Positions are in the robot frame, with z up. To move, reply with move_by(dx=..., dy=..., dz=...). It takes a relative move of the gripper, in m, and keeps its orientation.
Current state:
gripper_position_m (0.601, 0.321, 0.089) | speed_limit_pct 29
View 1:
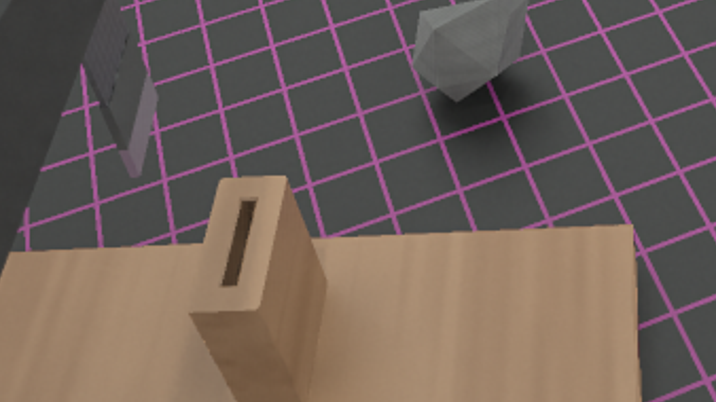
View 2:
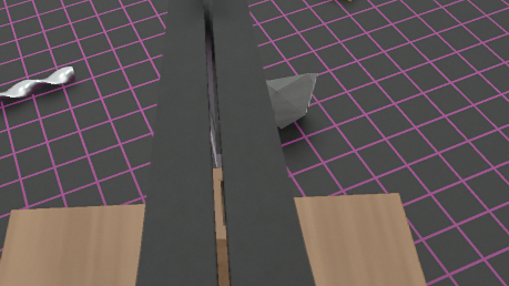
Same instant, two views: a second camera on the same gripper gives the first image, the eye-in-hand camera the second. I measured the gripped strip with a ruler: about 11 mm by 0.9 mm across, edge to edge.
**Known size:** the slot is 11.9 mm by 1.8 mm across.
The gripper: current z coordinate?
0.089
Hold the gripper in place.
move_by(dx=0.000, dy=0.000, dz=0.000)
